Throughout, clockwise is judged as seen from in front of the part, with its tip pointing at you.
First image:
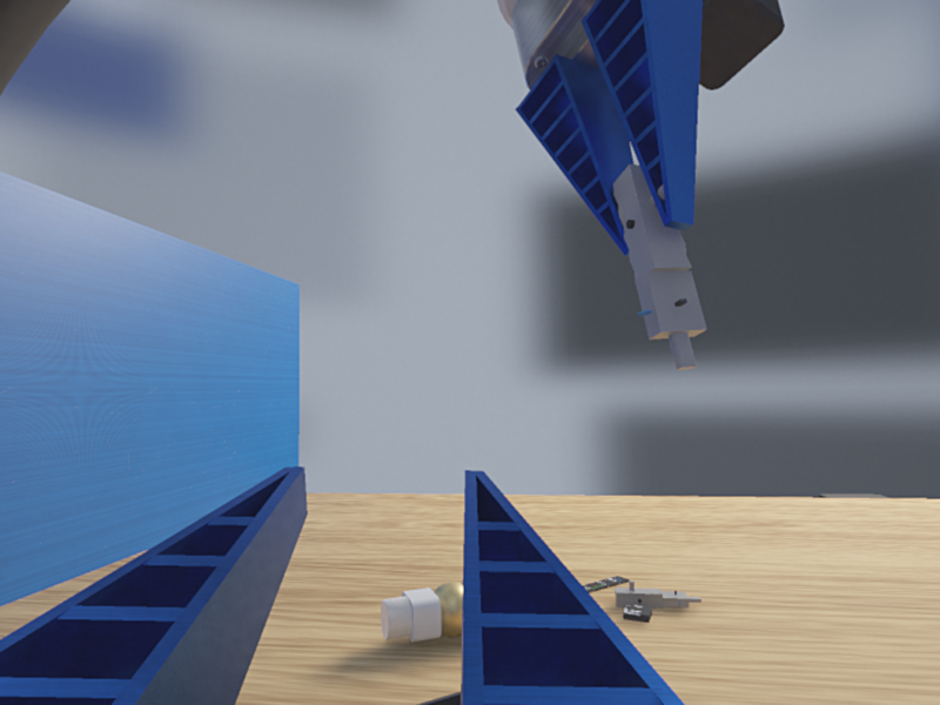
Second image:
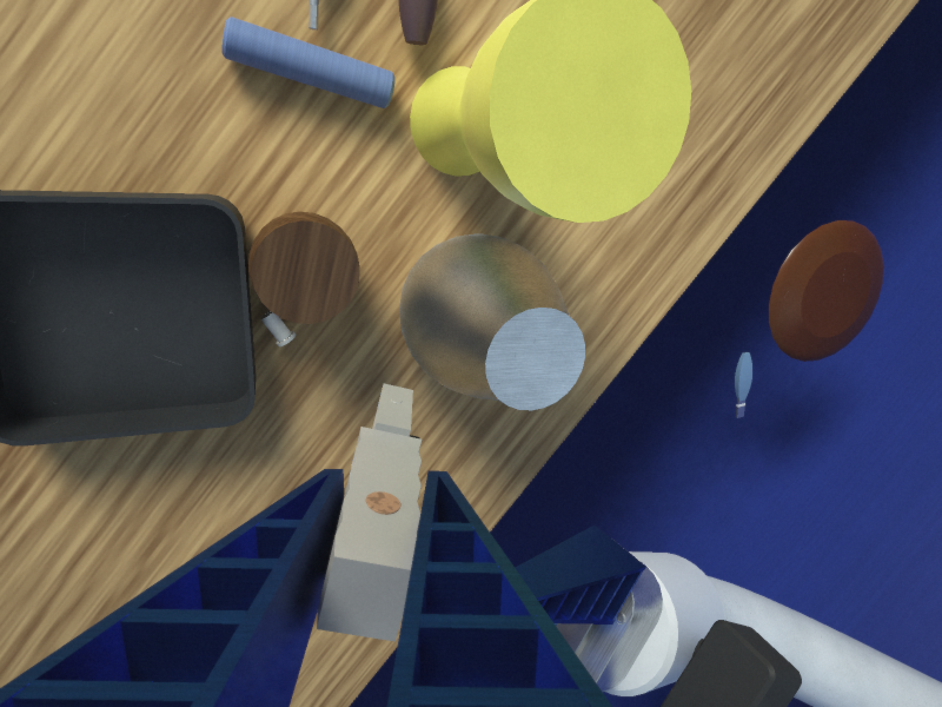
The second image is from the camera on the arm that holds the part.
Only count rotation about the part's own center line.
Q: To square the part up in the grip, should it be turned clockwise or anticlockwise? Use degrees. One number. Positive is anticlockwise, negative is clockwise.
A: -14.0
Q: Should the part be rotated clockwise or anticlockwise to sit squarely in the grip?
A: clockwise
